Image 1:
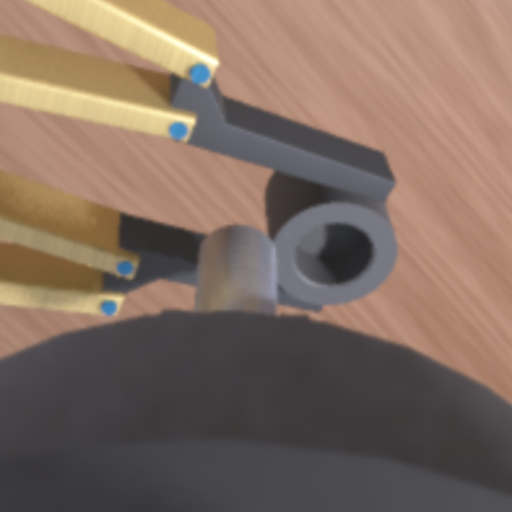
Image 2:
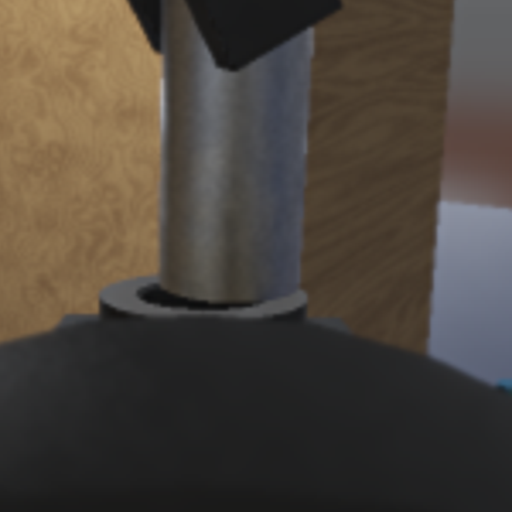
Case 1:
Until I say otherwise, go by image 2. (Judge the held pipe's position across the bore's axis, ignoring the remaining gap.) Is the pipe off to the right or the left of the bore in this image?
The right
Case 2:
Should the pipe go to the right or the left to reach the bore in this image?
The left
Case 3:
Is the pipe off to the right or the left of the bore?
It's off to the right.
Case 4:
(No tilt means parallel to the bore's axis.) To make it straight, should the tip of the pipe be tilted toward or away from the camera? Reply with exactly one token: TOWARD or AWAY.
TOWARD
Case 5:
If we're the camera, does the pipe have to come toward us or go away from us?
away from us
